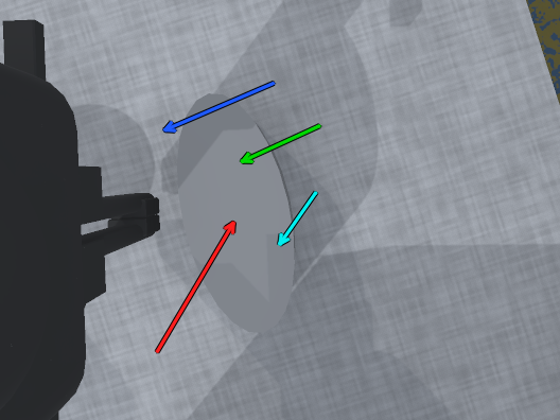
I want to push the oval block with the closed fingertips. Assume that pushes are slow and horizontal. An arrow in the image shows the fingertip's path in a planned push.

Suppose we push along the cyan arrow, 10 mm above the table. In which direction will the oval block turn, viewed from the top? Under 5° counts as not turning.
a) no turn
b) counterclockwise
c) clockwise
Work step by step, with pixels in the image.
The push goes from (315, 192) to (279, 243).
In the image, it goes mostly down.
The center of mass is at (240, 209).
The push's line passes right of the center of mass.
Pushing down, right of the center of mass, turns it clockwise.
Answer: c
